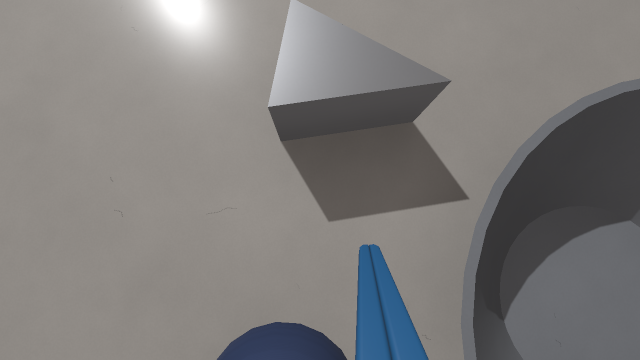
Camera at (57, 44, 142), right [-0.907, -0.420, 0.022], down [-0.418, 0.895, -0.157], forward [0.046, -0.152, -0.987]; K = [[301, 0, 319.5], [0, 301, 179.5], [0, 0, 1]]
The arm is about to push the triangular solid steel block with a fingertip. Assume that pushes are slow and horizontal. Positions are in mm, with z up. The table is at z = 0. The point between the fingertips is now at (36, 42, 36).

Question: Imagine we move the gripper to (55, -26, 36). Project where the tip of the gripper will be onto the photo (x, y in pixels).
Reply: (393, 62)

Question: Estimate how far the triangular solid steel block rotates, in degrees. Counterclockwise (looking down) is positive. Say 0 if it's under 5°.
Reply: 25

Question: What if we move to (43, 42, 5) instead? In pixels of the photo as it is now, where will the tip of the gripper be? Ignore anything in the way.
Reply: (342, 237)

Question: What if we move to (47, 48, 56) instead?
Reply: (340, 255)

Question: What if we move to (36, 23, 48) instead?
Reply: (398, 194)
